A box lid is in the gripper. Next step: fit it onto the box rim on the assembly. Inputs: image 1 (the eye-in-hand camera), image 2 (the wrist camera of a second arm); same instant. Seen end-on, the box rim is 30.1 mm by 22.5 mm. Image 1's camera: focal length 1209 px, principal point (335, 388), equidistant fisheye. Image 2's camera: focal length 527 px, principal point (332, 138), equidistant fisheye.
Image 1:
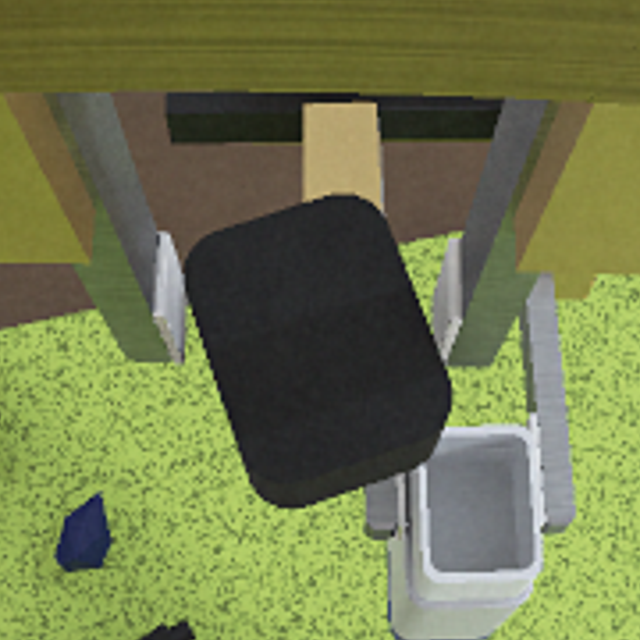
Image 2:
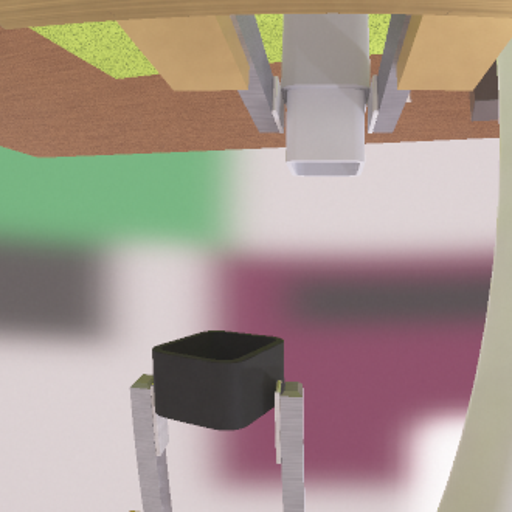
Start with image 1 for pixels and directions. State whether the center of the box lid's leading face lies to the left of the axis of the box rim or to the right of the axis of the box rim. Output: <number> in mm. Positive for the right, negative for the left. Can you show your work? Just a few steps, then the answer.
Leading end at (316, 373), box rim at (480, 502)
Gap along the axis ≈ 52.8 mm
Pushed straight on, it lands at (317, 469)
Its miss has a component of 162.4 px to the left
Scale that way ≈ 5.34 px/mm
Offset = 162.4 / 5.34 = 30.4 mm
=> -30.4
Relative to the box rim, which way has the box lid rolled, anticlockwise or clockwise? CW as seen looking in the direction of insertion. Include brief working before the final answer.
Across its leading end, its midline runs from (222, 405) to (408, 342)
Matched to the box rim, that would run from (218, 376) to (414, 372)
So it's rolled about 18° anticlockwise
=> anticlockwise
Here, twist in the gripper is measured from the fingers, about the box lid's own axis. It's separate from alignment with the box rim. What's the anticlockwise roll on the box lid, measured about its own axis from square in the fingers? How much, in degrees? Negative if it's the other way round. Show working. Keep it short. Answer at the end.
Across its leading end, its midline runs from (222, 405) to (408, 342)
Square in the fingers, that would run from (218, 372) to (414, 375)
So it's rolled about 21° anticlockwise
=> 21
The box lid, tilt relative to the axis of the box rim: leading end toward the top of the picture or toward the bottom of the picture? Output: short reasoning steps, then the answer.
Leading end at (316, 373)
10 mm back along its center line: (316, 353)
If it were straight, that would be at (316, 349)
The difference has a component of 3.9 px toward the bottom of the picture
At about 6.77 px/mm, that's 3.9 / 6.77 = 0.6 mm
Its tail end leans asin(0.6 / 10) = 3° that way, so its leading end points toward the top of the picture
=> up
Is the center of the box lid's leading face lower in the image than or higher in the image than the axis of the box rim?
higher
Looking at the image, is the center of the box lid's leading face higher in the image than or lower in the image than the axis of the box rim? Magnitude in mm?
6.4 mm higher
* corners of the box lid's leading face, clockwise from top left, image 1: (185, 295), (366, 235), (452, 456), (263, 522)
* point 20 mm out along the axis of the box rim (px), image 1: (494, 474)
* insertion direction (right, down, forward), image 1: [-0.01, 0.33, 0.94]
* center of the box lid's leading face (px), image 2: (220, 344)
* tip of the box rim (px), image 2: (325, 169)
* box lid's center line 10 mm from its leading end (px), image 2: (221, 376)
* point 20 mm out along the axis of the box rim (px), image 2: (325, 235)
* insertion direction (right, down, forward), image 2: [0.00, -0.98, 0.22]
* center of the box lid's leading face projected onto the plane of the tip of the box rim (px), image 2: (223, 165)
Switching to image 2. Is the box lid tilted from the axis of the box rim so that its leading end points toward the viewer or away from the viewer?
toward
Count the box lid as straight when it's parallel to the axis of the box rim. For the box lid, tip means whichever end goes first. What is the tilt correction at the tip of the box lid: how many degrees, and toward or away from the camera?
3° away from the camera
